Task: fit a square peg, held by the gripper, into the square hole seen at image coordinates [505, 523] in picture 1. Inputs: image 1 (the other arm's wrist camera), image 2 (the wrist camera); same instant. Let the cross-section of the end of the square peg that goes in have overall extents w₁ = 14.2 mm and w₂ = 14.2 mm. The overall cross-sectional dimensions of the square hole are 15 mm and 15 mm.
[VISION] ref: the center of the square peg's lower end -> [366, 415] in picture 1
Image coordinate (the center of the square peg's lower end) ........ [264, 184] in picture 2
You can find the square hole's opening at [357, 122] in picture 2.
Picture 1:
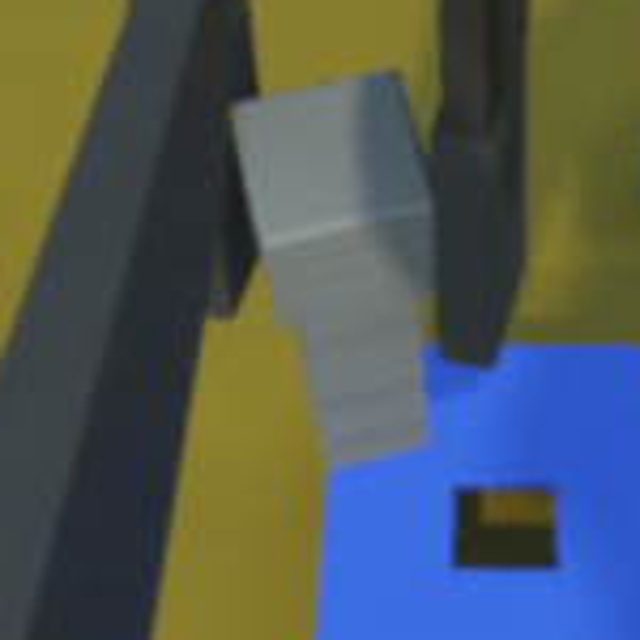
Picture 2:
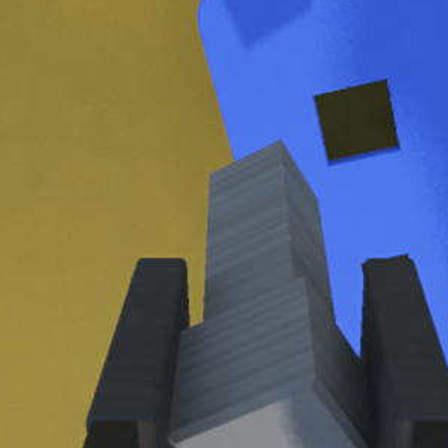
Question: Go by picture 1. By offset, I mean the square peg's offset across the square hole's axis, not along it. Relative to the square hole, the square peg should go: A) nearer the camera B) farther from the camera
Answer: A
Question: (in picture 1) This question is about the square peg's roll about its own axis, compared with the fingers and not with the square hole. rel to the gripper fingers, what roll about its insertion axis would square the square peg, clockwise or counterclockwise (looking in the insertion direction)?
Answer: clockwise
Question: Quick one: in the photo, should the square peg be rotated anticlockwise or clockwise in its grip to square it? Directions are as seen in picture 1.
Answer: It should be rotated clockwise in its grip.
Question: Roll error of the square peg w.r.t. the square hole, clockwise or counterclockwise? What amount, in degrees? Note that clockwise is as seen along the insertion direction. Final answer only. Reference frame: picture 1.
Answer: 15.5° counterclockwise
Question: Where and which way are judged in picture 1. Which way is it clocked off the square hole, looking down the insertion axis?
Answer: Counterclockwise
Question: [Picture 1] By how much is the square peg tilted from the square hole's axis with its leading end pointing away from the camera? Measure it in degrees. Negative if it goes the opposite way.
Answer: 10.0
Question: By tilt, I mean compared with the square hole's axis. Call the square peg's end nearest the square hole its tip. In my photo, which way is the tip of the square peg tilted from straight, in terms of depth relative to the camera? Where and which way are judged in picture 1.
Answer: Away from the camera
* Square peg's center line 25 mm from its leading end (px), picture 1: [354, 324]
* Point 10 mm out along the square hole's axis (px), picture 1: [505, 482]
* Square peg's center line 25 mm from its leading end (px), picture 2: [268, 267]
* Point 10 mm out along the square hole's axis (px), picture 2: [361, 138]
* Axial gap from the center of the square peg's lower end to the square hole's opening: 25 mm
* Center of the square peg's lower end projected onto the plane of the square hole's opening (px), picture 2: [265, 140]
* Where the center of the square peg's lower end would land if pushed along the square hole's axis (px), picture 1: [375, 518]
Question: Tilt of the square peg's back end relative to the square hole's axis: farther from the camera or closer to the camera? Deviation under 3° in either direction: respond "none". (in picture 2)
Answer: Farther
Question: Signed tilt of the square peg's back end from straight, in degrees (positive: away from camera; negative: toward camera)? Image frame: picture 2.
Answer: +10.0°
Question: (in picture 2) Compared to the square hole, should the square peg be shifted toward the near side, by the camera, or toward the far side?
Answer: Toward the near side, 1 mm.
